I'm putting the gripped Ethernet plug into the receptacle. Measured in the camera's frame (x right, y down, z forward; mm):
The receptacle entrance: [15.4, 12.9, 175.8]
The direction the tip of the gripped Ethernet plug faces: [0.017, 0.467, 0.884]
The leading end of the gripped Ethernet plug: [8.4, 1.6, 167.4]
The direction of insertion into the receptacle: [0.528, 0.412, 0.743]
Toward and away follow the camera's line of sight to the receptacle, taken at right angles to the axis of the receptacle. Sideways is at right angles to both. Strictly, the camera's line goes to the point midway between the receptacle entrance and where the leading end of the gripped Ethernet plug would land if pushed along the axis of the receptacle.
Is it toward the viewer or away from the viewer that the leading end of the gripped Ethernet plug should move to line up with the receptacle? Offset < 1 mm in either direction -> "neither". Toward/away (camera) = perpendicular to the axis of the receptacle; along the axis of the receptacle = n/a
toward
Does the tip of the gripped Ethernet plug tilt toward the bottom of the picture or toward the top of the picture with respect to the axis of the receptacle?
down
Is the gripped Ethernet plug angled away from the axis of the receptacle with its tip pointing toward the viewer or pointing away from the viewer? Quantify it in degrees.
away, 23 degrees
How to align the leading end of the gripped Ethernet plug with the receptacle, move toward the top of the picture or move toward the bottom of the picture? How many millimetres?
down, 4.5 mm
